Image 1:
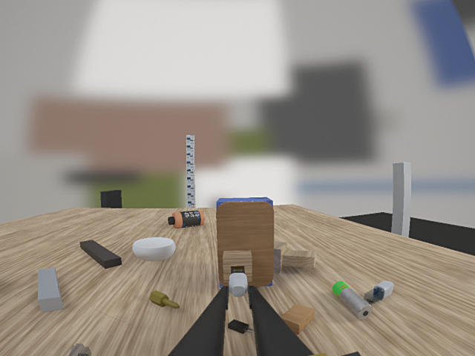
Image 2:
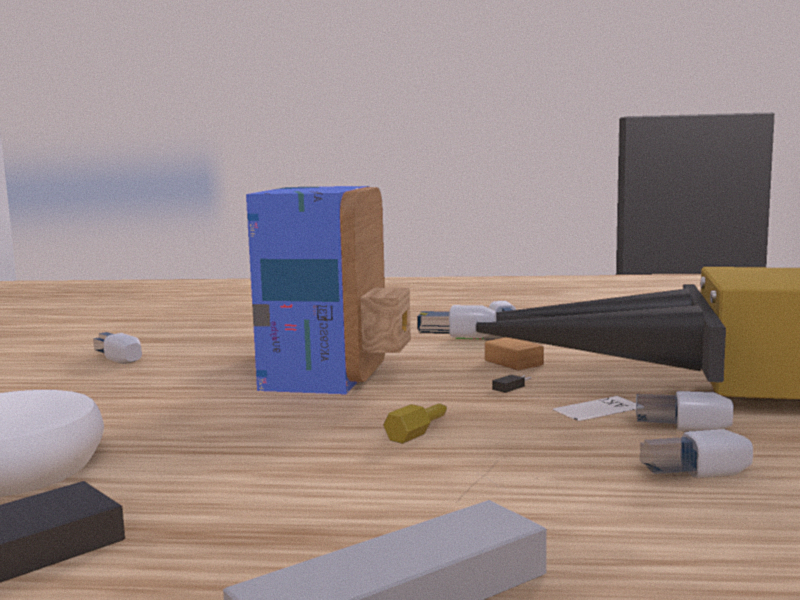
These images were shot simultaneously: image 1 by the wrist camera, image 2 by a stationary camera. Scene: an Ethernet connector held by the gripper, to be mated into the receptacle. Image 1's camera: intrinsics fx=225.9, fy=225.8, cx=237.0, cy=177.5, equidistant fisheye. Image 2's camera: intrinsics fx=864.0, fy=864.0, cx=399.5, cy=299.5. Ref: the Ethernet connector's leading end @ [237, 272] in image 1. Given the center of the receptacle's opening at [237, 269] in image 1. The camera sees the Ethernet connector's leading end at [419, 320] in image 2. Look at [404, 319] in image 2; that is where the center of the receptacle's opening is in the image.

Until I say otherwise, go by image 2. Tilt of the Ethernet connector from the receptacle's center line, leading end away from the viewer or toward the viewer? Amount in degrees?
0°
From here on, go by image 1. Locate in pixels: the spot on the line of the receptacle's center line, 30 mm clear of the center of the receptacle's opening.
[237, 284]
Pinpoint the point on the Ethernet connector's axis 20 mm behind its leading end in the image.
[238, 282]
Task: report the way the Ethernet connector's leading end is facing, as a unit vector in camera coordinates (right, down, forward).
[-0.01, 0.00, 1.00]
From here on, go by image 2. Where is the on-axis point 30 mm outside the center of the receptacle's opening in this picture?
[469, 321]
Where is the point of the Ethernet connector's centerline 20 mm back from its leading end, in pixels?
[462, 321]
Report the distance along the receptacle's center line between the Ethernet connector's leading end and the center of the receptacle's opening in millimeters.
6.7 mm
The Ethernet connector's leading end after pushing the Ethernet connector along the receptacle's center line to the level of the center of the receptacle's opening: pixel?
[404, 320]
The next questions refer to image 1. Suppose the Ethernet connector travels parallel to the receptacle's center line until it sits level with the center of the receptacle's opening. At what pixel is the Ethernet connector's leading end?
[237, 269]
